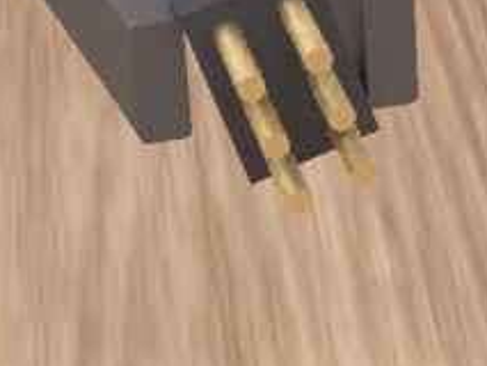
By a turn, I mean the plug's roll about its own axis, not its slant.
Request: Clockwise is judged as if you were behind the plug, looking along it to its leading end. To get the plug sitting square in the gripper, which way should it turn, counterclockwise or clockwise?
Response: Counterclockwise

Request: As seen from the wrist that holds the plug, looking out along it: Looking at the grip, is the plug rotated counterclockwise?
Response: No
